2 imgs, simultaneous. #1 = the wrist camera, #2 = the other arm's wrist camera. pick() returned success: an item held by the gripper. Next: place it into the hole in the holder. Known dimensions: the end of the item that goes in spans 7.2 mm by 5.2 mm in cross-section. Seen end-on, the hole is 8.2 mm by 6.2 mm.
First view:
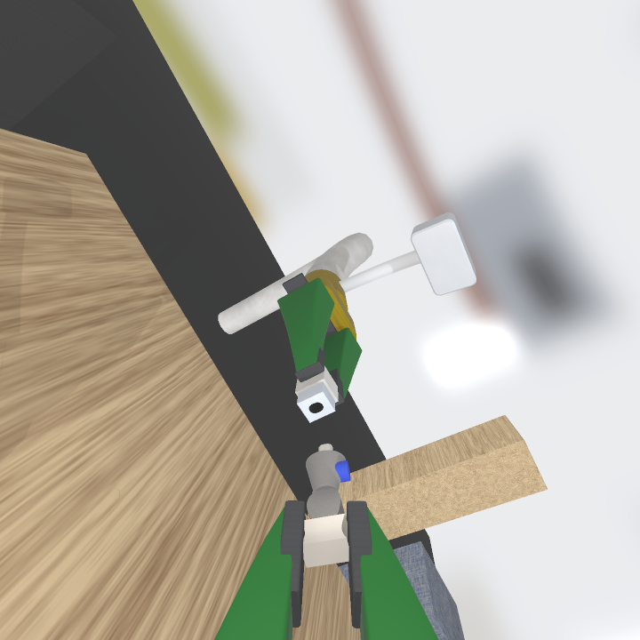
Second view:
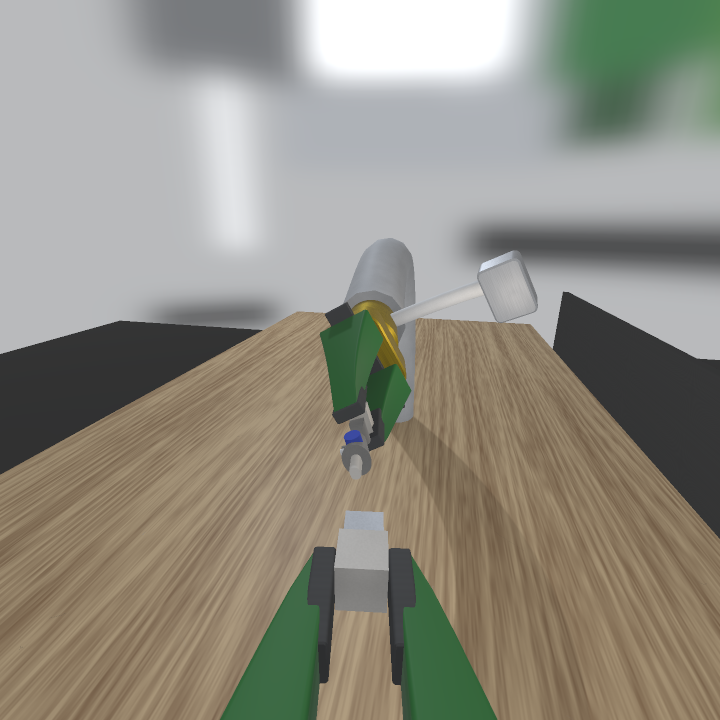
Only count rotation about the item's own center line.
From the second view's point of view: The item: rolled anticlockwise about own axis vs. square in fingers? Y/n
no
